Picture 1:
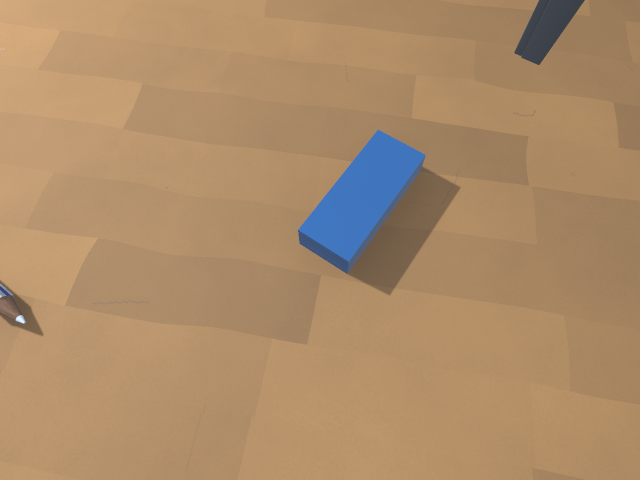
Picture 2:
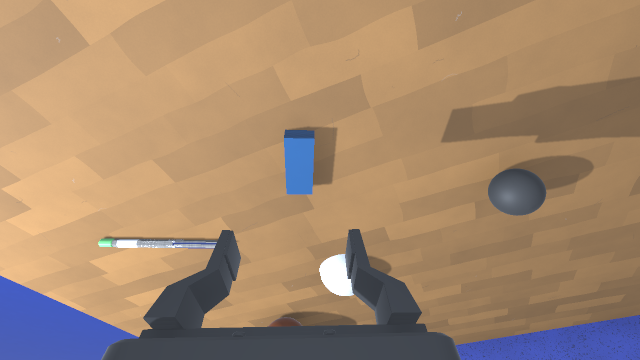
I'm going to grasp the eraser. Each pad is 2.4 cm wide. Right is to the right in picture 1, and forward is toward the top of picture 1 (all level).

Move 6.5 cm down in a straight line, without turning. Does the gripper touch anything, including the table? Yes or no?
No
